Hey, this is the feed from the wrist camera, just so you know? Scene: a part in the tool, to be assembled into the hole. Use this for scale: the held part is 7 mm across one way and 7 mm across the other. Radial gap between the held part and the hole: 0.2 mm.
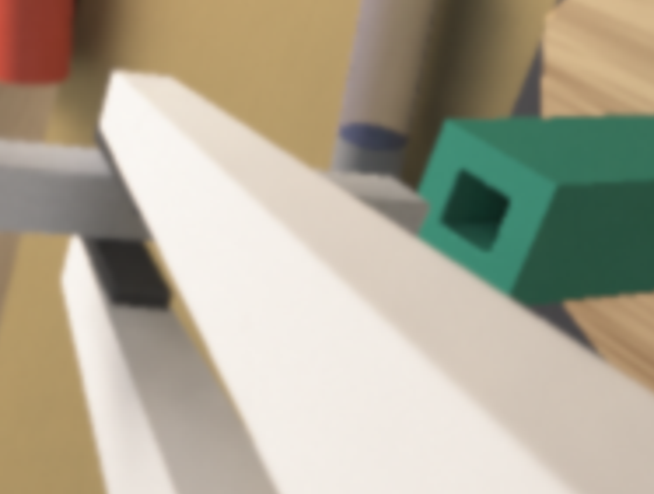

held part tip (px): (398, 217)
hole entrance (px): (474, 212)
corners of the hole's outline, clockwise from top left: (460, 168), (511, 199), (487, 256), (438, 223)
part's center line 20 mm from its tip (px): (254, 205)
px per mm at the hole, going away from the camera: 7.3
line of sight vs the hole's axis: 42°
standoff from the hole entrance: 11.4 mm
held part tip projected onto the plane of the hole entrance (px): (474, 212)
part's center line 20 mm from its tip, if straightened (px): (254, 227)
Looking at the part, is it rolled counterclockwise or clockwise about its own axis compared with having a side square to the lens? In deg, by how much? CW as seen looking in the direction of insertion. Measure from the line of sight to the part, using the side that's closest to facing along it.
25° clockwise
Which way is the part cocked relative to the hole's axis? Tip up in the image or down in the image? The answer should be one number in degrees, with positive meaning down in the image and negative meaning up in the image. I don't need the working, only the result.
6
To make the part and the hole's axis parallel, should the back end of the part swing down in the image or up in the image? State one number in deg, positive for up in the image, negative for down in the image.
-6
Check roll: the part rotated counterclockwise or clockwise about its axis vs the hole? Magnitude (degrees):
2° counterclockwise
